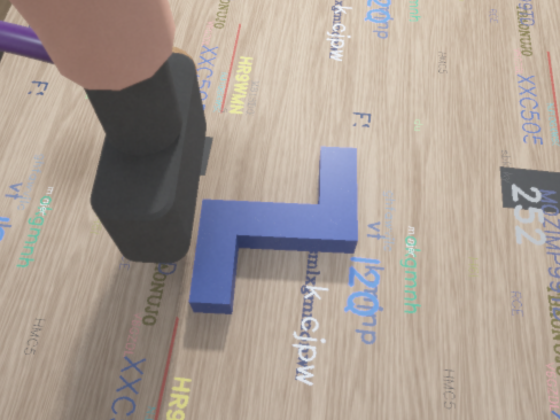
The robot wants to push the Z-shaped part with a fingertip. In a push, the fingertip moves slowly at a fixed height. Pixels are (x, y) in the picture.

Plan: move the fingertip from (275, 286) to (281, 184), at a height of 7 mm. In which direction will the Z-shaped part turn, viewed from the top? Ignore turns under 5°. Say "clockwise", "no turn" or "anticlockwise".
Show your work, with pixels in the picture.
In the picture, it goes mostly up.
The center of mass is at (278, 226).
The push's line passes through the center of mass.
Pushing up, through the center of mass, slides it with almost no turn.
Answer: no turn
